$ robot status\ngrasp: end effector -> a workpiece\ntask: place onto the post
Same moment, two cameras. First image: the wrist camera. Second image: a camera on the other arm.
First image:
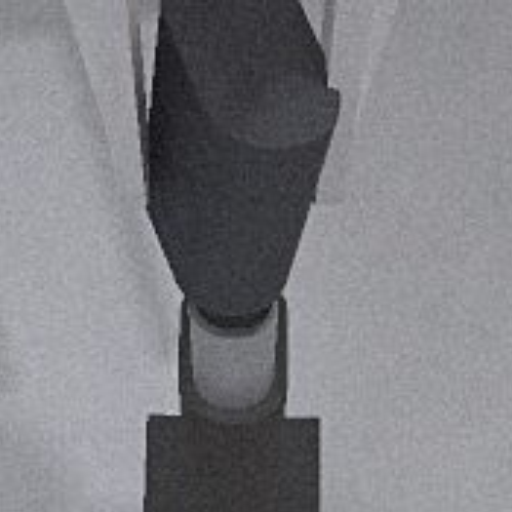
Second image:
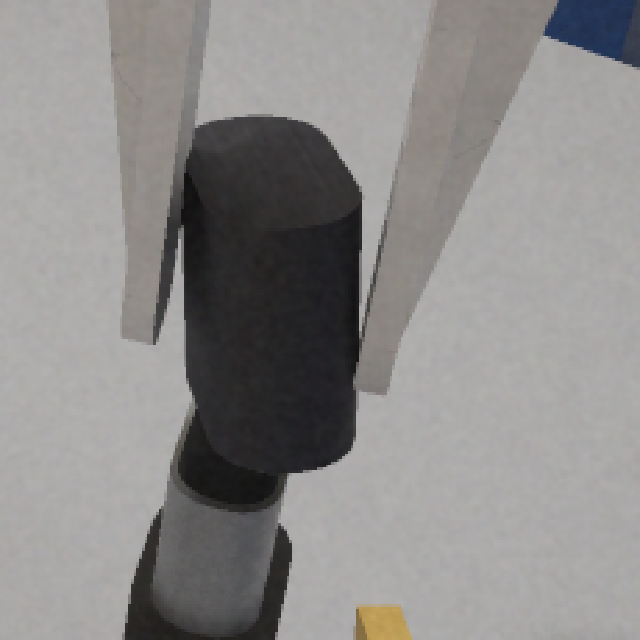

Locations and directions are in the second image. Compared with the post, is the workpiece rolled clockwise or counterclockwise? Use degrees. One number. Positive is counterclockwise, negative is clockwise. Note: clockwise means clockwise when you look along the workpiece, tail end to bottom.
22
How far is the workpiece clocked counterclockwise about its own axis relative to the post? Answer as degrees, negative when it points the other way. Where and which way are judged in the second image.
22
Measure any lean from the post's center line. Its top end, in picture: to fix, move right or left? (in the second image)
right
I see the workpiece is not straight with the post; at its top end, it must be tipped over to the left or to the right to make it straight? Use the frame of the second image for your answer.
It must be tipped to the right.
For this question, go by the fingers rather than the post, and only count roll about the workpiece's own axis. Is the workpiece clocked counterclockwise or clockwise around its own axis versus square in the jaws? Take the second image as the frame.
counterclockwise
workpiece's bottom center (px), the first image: (214, 232)
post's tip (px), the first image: (234, 267)
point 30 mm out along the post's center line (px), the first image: (235, 110)
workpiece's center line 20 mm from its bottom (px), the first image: (235, 126)
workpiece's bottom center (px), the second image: (267, 402)
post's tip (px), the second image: (234, 446)
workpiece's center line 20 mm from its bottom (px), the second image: (266, 258)
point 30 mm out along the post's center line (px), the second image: (270, 238)
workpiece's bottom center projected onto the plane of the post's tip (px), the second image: (258, 451)
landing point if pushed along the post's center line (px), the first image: (215, 266)
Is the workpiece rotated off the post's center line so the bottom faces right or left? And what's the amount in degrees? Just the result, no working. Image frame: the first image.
9 degrees left
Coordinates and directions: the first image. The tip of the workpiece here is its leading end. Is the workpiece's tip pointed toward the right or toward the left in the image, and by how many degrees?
Toward the left, 9°
